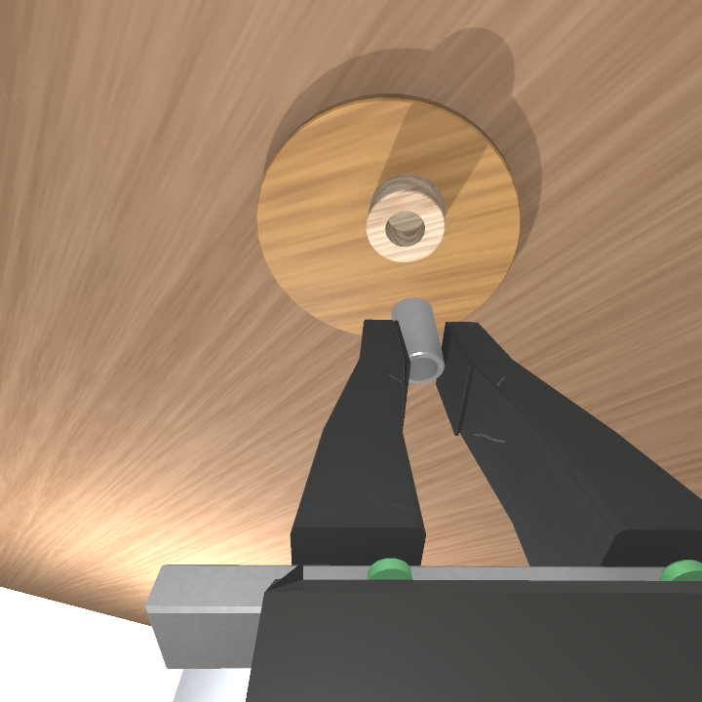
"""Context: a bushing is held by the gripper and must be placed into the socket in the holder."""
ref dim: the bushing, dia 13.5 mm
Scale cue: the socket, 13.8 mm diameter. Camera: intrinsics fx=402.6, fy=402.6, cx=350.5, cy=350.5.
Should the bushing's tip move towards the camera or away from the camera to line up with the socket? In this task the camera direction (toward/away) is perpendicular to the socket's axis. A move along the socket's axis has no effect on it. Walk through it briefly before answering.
Tip at (411, 313), socket at (405, 229)
Gap along the axis ≈ 29.0 mm
Pushed straight in, it lands at (413, 263)
Its miss has a component of 33.3 px away from the camera
Scale that way ≈ 2.45 px/mm
Offset = 33.3 / 2.45 = 13.6 mm
Answer: towards
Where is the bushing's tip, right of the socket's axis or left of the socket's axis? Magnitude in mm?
right, 3.9 mm
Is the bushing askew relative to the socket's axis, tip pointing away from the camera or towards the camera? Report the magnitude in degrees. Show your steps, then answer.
If it were straight, the bushing would be seen about 41° from end-on
It's seen about 42° from end-on
Its back end leans 42 - 41 = 1° away from the camera, so its tip points towards the camera
Answer: towards, 1°
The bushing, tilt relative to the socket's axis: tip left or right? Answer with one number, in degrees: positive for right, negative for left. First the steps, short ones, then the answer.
Tip at (411, 313)
20 mm back along its center line: (419, 359)
If it were straight, that would be at (409, 359)
The difference has a component of 9.8 px right
At about 3.52 px/mm, that's 9.8 / 3.52 = 2.8 mm
Its back end leans asin(2.8 / 20) = 8° that way, so its tip points left
Answer: -8
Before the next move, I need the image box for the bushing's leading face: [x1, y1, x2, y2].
[390, 297, 432, 329]
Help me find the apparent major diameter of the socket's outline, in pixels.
40 px
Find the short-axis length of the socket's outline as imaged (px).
36 px
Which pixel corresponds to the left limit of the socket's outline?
(385, 229)
